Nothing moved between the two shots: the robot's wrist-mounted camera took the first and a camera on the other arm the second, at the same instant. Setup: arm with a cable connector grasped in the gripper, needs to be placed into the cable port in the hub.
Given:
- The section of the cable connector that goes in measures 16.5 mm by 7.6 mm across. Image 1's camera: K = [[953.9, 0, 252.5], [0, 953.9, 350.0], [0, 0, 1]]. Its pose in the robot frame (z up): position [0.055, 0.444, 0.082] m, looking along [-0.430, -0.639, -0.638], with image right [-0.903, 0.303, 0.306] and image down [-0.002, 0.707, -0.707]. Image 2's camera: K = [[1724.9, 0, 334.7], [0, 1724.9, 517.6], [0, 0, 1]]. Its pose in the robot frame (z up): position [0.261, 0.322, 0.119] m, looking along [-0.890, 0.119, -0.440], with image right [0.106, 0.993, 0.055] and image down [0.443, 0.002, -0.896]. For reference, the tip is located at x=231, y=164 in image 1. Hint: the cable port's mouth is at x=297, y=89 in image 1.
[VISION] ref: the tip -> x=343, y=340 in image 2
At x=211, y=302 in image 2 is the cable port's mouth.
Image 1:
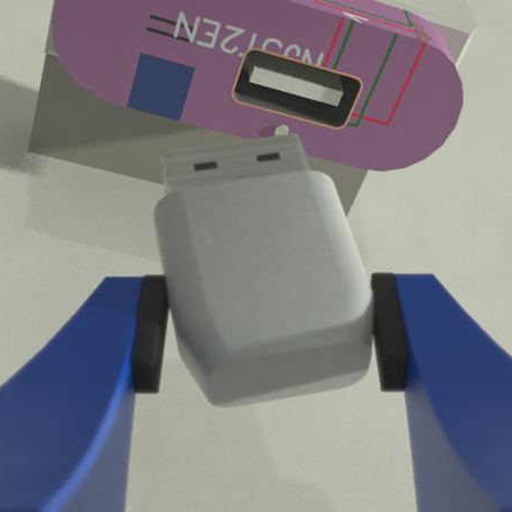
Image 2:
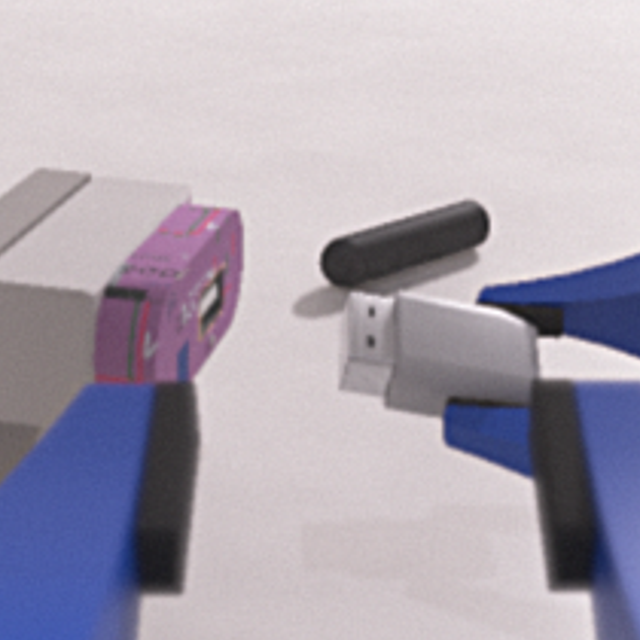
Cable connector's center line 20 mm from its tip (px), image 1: x=267, y=295
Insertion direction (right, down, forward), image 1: [-0.04, -0.68, 0.73]
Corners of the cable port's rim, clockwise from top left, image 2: x=223, y=264, x=222, y=309, x=198, y=342, x=199, y=295
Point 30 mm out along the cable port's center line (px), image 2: x=392, y=322
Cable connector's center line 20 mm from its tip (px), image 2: x=467, y=363
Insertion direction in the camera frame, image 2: [-0.98, -0.13, 0.13]
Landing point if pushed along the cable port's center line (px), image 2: x=196, y=323
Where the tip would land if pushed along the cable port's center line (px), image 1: x=227, y=71

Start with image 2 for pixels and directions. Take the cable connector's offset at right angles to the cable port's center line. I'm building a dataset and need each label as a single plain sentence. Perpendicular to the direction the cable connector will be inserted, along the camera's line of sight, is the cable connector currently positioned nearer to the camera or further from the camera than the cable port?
It is positioned nearer to the camera.

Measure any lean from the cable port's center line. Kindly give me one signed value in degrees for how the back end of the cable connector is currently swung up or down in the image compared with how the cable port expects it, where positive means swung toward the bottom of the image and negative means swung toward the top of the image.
+4°

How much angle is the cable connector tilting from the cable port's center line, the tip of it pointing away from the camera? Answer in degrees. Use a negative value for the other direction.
-16

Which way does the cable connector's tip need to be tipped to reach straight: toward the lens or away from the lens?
Away from the lens, by 16°.

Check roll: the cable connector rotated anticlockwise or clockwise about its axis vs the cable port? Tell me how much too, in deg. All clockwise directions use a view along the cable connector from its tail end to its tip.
19 degrees anticlockwise

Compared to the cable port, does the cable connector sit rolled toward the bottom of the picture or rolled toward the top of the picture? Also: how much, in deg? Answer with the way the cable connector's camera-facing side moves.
19 degrees down

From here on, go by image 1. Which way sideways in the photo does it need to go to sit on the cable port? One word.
right

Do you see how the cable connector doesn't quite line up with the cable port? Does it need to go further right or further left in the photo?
It needs to go further right.
